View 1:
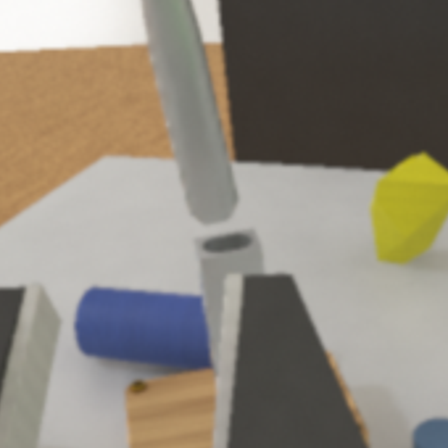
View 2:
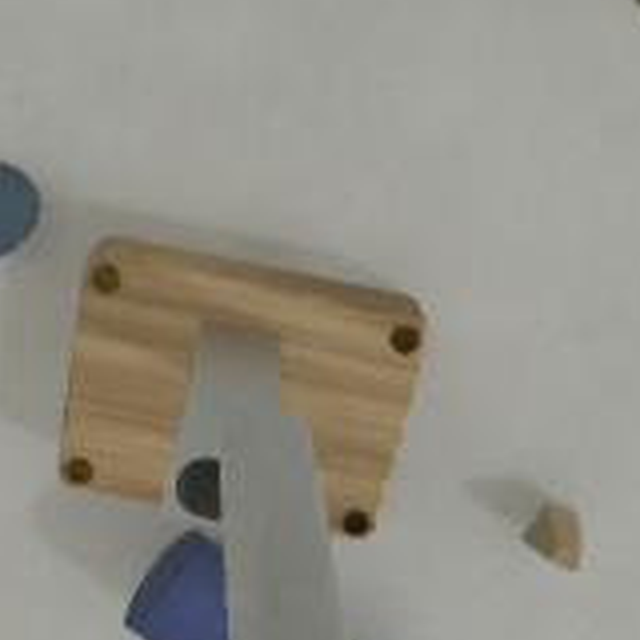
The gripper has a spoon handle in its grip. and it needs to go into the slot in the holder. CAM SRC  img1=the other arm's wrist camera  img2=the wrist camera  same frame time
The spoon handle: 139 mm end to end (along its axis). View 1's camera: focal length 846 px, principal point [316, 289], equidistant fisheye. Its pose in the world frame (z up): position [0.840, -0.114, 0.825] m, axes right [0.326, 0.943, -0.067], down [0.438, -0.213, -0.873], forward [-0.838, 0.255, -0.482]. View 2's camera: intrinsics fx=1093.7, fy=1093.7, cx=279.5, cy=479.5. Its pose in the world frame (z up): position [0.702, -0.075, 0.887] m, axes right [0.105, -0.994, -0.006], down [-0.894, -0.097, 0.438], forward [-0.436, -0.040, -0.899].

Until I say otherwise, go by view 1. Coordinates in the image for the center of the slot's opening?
[227, 243]

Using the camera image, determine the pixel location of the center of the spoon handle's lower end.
[216, 219]

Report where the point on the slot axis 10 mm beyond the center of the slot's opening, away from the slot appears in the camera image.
[223, 212]

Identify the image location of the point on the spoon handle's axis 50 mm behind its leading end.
[173, 34]

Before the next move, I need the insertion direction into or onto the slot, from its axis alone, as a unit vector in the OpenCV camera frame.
[0.07, 0.87, 0.48]

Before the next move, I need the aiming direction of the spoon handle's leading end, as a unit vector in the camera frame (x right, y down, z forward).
[0.18, 0.89, 0.43]

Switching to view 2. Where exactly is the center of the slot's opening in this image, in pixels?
[219, 490]

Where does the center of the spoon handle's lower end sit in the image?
[262, 424]

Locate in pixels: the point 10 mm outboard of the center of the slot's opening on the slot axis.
[216, 518]

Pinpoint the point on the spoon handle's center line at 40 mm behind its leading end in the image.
[283, 584]

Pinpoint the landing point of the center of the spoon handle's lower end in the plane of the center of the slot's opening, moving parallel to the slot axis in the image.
[264, 383]

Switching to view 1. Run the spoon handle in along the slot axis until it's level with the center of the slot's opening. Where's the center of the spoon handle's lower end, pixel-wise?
[224, 276]

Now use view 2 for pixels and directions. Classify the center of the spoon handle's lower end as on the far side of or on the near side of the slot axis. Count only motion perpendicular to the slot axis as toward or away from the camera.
near side

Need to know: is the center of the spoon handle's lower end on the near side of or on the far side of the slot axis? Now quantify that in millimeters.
near side, 20.4 mm

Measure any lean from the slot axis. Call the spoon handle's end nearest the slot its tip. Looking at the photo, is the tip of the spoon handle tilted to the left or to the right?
To the left.

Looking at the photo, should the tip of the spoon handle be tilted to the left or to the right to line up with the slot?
To the right.

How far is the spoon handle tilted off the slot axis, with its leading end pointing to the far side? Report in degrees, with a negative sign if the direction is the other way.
-5

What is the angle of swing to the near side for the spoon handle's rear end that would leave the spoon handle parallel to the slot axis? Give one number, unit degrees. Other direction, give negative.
5

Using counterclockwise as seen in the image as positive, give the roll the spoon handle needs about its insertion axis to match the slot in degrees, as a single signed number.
8

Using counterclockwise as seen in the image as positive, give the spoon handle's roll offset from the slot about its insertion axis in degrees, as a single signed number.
-8

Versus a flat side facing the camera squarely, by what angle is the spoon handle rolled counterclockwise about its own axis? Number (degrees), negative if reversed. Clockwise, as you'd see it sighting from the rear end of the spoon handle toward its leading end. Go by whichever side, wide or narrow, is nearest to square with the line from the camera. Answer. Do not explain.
-26
